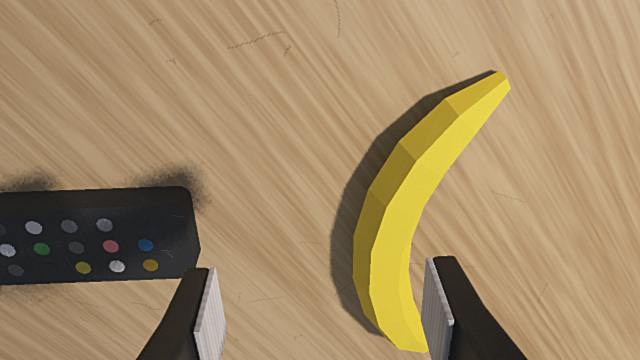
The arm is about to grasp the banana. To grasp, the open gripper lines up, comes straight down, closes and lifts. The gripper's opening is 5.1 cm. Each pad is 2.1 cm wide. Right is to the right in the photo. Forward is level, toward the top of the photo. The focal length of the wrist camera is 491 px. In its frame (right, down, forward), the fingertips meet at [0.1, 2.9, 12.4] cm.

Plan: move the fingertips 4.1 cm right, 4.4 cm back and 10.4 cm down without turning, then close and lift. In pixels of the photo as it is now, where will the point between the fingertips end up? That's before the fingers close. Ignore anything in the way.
[400, 212]

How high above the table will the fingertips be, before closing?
0.6 cm

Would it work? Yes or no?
Yes

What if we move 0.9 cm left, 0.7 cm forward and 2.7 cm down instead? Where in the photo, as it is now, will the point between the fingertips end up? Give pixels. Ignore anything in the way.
[290, 213]

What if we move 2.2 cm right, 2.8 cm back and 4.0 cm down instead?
[379, 274]

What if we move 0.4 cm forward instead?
[322, 282]

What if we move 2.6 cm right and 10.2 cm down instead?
[373, 130]

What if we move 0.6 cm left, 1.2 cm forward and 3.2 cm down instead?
[297, 189]

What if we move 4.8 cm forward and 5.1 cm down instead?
[317, 50]

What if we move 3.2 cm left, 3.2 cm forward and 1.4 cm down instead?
[188, 156]

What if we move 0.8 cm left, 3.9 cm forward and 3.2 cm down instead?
[290, 102]
